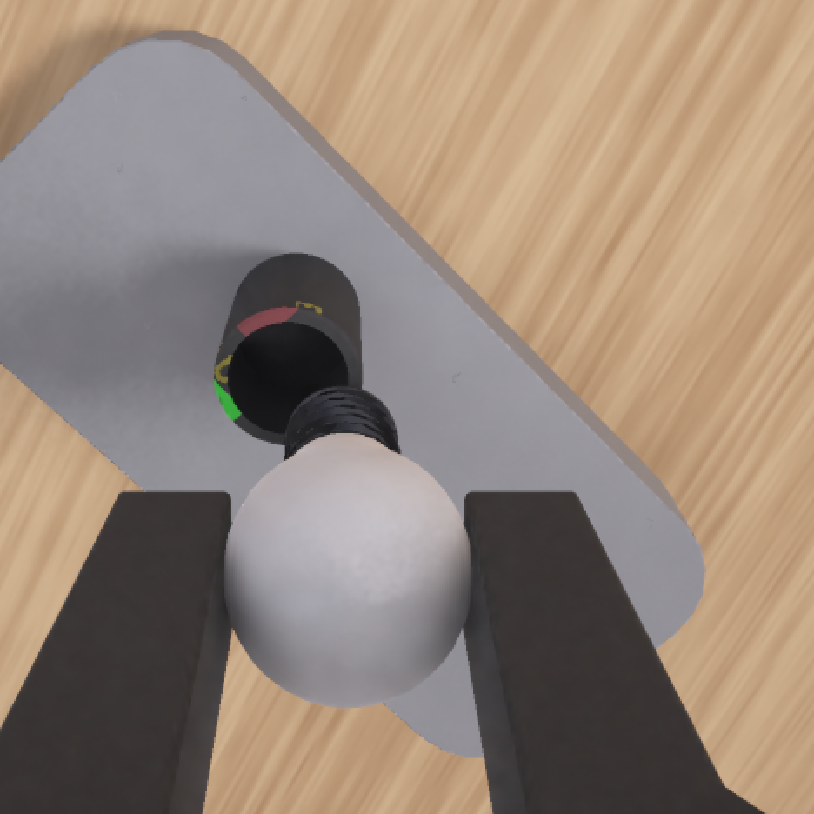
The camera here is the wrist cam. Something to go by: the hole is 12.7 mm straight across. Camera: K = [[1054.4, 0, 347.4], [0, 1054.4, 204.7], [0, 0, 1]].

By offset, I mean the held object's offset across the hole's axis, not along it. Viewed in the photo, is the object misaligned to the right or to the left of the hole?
Right

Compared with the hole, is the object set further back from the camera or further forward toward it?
Further back

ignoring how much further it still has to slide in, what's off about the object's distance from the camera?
it's too far
